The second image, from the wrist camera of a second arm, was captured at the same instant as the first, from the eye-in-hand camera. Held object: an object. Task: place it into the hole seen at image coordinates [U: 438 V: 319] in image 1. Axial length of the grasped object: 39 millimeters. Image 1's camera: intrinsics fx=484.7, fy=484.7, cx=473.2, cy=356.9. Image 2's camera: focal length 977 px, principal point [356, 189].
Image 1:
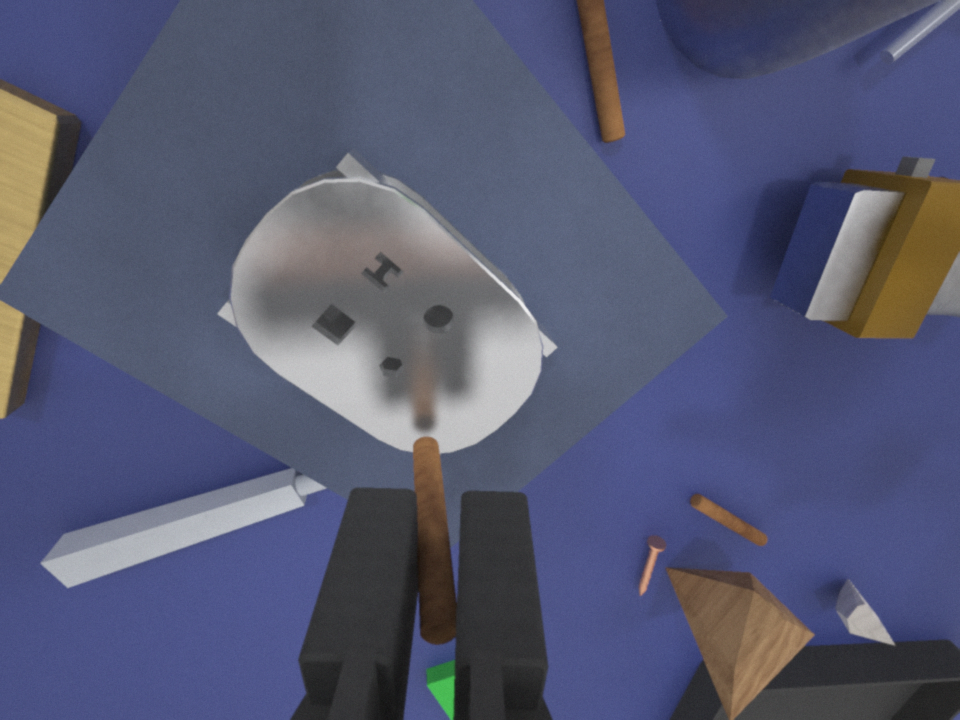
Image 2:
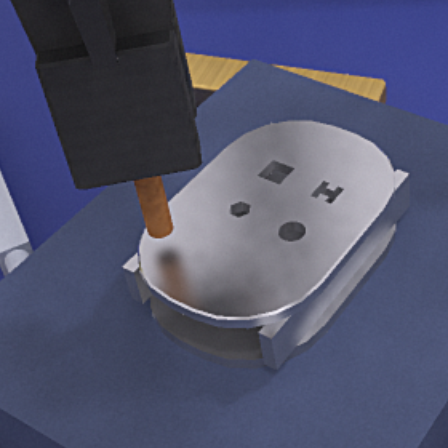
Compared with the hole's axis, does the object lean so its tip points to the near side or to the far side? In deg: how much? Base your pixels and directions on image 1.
0°
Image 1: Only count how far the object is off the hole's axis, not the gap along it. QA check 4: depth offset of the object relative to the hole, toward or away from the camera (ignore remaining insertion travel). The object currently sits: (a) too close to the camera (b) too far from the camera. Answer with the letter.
b
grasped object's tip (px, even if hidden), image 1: [425, 445]
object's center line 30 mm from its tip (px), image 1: [435, 573]
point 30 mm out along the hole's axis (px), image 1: [452, 411]
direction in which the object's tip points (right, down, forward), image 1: [-0.13, -0.46, 0.88]
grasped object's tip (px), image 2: [160, 230]
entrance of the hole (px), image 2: [292, 231]
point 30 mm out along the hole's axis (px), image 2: [277, 114]
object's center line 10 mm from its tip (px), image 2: [151, 194]
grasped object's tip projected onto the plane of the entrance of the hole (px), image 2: [164, 243]
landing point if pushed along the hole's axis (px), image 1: [425, 434]
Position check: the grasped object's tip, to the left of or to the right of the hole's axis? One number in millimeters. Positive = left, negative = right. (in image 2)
25
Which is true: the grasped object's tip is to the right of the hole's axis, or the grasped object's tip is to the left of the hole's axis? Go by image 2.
left
